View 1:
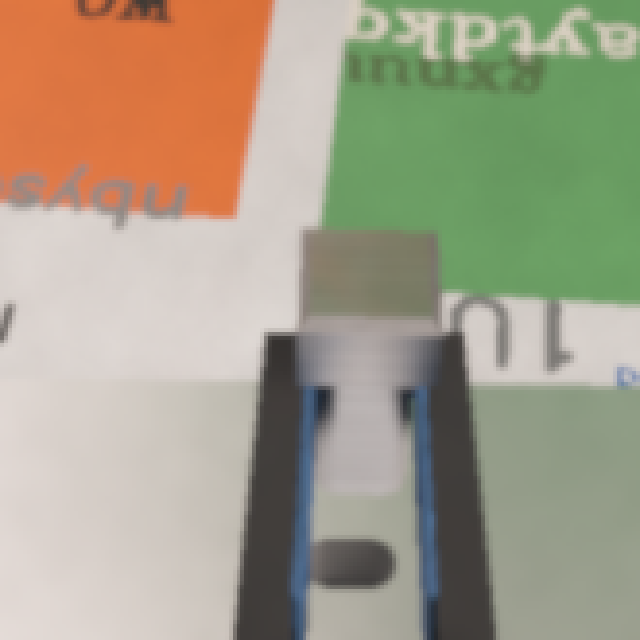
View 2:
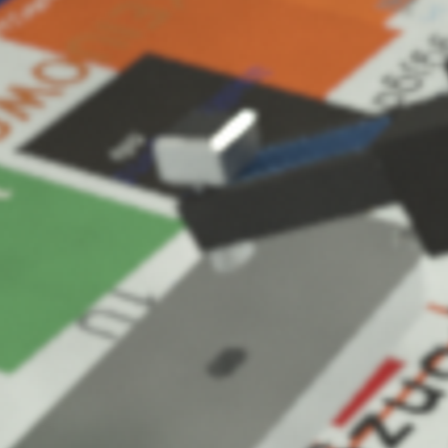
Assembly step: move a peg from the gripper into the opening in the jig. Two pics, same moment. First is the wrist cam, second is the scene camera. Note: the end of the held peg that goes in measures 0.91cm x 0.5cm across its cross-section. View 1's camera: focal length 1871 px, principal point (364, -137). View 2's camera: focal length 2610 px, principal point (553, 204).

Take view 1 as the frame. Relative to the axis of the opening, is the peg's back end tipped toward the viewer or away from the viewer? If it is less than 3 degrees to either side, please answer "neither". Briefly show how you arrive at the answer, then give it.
Tip at (359, 473)
20 mm back along its center line: (367, 325)
If it were straight, that would be at (359, 350)
The difference has a component of 25.9 px away from the viewer
At about 9.28 px/mm, that's 25.9 / 9.28 = 2.8 mm
Its back end leans asin(2.8 / 20) = 8° that way, so its tip points toward the viewer
So: away
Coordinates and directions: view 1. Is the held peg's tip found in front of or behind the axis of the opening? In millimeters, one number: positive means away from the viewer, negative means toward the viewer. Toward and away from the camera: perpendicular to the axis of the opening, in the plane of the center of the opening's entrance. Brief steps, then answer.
View 1: tip at (359, 473), opening at (349, 563)
View 2: tip at (234, 258), opening at (226, 362)
Let g be the gap along the axis, d the offset away from view 1's camera, and s the offset to the right in view 1
s ≈ 1.1 mm
In view 1 it looks 8.2 mm out along the axis: 0.49 g + 0.87 d = 8.2
In view 2 it looks 18.0 mm out along the axis: 0.81 g + 0.32 d + 0.49 s = 18.0
Solving: g = 22.9 mm, d = -3.5 mm
So: -3.5
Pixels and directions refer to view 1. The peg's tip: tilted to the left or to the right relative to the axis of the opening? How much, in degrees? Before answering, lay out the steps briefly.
Tip at (359, 473)
20 mm back along its center line: (367, 325)
If it were straight, that would be at (359, 350)
The difference has a component of 8.8 px to the right
At about 10.97 px/mm, that's 8.8 / 10.97 = 0.8 mm
Its back end leans asin(0.8 / 20) = 2° that way, so its tip points to the left
So: 2 degrees left
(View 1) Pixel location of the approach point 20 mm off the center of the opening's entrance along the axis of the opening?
(348, 458)
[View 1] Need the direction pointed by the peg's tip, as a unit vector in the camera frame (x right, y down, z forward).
[-0.04, 0.84, 0.53]
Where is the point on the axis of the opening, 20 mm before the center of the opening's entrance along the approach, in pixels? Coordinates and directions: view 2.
(215, 272)
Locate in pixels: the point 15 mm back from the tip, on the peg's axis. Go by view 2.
(216, 184)
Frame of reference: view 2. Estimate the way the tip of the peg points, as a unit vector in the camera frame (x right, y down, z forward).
[0.14, 0.88, 0.46]
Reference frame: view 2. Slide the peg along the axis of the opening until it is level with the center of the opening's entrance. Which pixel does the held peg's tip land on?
(246, 363)
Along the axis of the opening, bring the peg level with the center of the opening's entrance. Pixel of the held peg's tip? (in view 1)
(359, 594)
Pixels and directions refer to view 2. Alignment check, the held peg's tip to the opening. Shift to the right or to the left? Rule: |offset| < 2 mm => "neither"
left
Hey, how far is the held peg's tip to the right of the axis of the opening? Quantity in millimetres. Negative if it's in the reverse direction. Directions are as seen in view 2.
3.5
